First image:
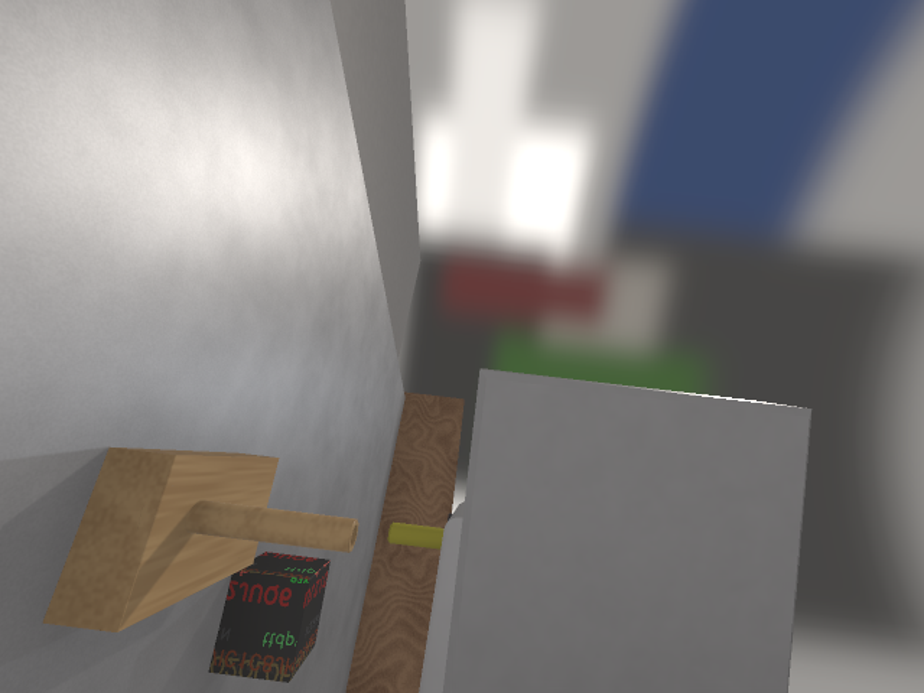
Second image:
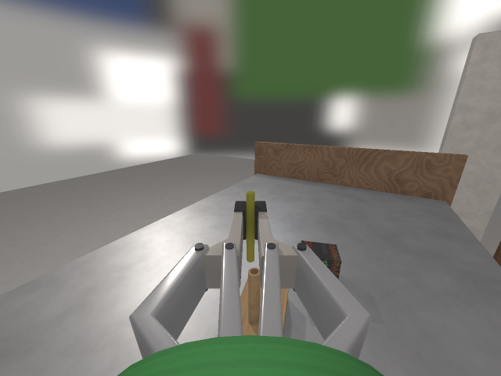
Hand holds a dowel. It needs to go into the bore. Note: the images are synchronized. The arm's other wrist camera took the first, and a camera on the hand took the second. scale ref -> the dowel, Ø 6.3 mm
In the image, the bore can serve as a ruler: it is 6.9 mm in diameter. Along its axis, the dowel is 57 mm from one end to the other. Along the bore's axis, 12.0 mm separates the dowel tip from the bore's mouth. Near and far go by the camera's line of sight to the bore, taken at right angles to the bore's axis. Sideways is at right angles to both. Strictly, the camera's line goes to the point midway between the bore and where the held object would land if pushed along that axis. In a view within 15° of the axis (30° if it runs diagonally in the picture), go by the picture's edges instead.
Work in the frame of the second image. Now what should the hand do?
Shift the dowel 3.1 mm right and 1.3 mm away from the camera. Then slide it straight in.
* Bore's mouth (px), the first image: (354, 535)
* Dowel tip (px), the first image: (389, 532)
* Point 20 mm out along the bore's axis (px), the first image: (412, 542)
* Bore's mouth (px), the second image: (254, 271)
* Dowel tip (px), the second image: (250, 260)
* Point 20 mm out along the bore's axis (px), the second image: (254, 250)
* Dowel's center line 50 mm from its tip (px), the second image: (250, 201)
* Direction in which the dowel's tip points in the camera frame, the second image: [0.00, 0.95, 0.33]
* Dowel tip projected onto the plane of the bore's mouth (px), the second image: (250, 272)
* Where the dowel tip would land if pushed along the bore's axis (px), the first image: (354, 527)
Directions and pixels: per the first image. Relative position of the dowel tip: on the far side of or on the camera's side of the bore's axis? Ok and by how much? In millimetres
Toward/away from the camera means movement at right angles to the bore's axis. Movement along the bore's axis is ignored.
Camera's side, 2.5 mm
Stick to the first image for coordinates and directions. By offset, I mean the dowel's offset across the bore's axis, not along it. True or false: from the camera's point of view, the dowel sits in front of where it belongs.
True
